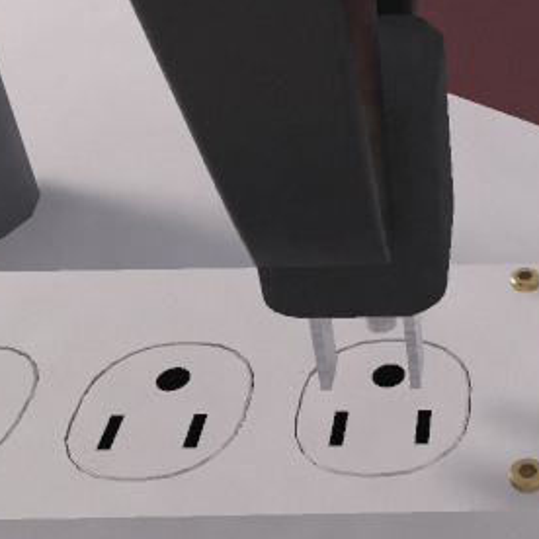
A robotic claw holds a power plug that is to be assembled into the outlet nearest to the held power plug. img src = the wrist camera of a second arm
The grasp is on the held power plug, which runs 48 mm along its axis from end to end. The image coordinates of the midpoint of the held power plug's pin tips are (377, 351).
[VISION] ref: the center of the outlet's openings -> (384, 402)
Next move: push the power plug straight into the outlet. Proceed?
Yes. It's lined up and straight, so guide it straight in.
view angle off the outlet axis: 45°
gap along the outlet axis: 11 mm
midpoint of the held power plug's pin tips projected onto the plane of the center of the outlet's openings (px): (384, 402)
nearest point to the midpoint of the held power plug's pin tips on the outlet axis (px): (378, 351)
